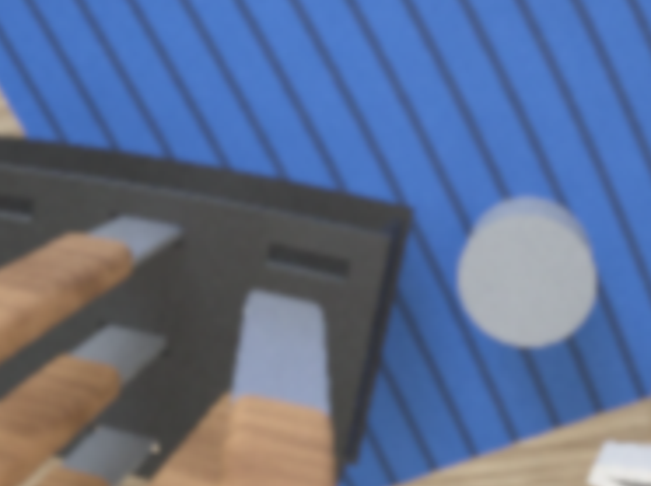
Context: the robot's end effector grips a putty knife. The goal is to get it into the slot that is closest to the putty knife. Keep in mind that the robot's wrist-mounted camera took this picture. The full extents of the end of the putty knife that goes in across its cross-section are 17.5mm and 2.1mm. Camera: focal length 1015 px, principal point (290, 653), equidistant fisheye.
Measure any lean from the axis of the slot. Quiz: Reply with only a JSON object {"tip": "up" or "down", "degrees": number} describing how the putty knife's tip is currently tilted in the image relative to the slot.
{"tip": "up", "degrees": 2}

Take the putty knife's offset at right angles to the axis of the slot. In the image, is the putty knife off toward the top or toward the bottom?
Bottom

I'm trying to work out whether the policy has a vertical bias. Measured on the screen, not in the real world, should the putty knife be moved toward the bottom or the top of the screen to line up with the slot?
Top

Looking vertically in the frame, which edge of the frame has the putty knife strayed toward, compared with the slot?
The bottom edge

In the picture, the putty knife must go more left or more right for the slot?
More right

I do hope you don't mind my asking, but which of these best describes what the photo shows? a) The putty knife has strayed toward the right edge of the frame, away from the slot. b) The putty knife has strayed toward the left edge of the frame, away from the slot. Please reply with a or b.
b

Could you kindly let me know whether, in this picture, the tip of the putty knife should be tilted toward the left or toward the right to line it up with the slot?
The tip should be tilted toward the right.

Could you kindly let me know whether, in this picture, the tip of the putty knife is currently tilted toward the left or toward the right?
The tip is tilted toward the left.

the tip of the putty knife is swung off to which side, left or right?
left
